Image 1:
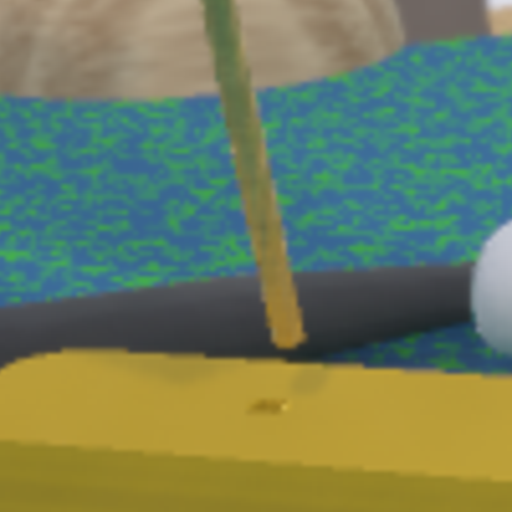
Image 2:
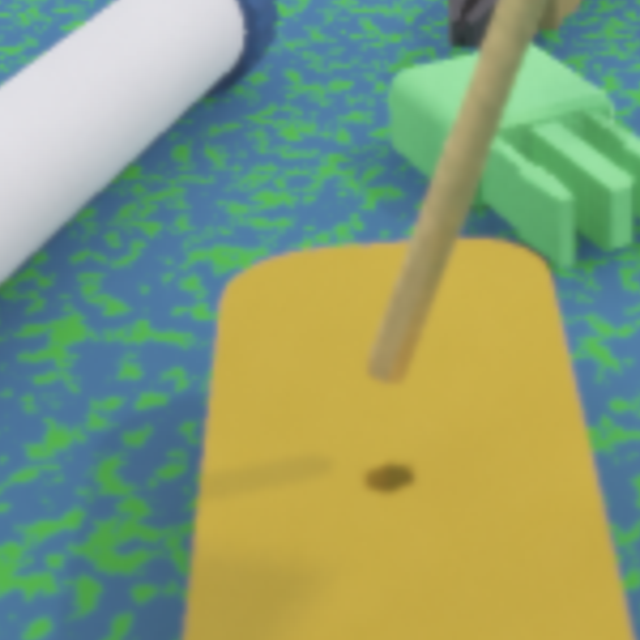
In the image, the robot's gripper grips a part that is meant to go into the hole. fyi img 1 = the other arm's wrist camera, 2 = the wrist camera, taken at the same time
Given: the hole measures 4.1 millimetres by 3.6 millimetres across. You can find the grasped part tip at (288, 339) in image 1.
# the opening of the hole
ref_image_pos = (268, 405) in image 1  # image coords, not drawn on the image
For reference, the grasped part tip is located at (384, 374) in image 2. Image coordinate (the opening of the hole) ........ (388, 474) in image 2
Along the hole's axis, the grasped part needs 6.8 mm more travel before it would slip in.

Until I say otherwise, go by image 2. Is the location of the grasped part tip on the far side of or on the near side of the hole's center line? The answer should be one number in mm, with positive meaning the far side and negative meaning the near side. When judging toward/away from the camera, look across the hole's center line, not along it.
2.4
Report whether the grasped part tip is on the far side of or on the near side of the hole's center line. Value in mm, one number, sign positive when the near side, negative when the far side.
-2.4
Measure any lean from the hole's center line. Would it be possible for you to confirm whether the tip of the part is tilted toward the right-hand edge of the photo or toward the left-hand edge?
It is tilted toward the left-hand edge.
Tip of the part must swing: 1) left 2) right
2
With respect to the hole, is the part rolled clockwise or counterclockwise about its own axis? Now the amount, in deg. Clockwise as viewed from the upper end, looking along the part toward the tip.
Hard to tell from this view: somewhere between 16° clockwise and 22° counterclockwise. I'd look again from closer, or from another side.
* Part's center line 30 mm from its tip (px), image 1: (232, 73)
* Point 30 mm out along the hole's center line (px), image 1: (250, 103)
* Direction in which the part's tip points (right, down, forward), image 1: [0.21, 0.88, 0.42]
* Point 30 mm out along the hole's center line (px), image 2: (382, 94)
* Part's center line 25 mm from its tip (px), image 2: (496, 72)
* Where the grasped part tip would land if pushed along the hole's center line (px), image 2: (385, 456)
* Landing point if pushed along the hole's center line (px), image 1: (292, 407)
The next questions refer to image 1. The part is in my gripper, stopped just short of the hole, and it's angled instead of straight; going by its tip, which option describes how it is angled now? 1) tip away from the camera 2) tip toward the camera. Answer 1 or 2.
1
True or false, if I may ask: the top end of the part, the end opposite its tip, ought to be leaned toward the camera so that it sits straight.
False
